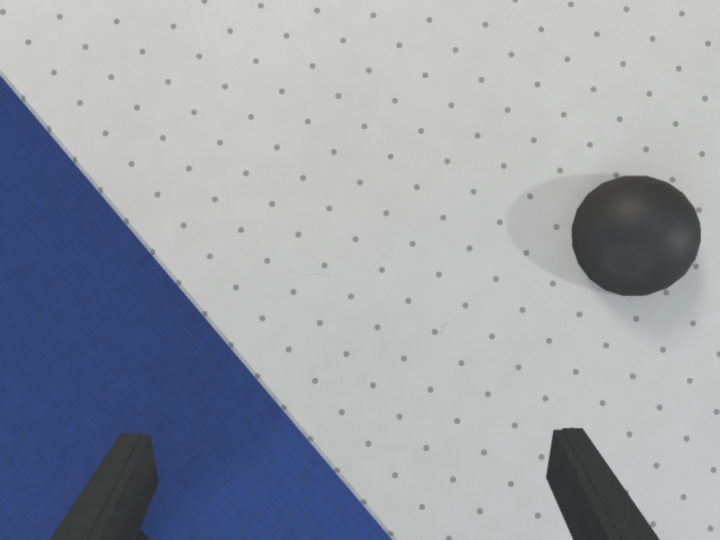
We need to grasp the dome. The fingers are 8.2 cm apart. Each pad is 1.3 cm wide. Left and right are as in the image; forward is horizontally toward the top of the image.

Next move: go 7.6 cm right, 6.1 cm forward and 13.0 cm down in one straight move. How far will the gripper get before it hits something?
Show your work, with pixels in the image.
Path of the gripper's tip: (353, 455) to (525, 232)
Height above the table: 11.7 cm to -1.3 cm
After 12.4 cm, a finger hits the dome at (625, 257).
Answer: About 12.4 cm
